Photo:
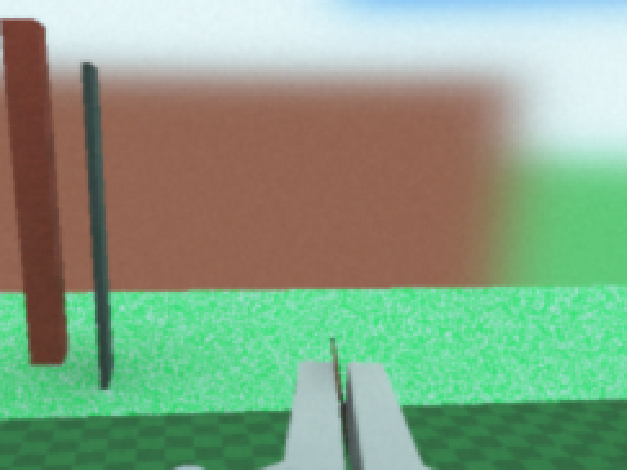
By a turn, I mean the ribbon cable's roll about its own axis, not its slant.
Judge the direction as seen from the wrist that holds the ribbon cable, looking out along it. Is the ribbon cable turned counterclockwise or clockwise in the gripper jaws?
counterclockwise

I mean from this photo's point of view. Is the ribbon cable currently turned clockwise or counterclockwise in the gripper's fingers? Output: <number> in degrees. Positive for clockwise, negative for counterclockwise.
-10.3

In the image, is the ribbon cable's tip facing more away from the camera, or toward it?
away

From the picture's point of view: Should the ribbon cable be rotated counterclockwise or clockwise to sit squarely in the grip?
clockwise

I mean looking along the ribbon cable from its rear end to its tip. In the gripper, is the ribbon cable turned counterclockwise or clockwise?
counterclockwise
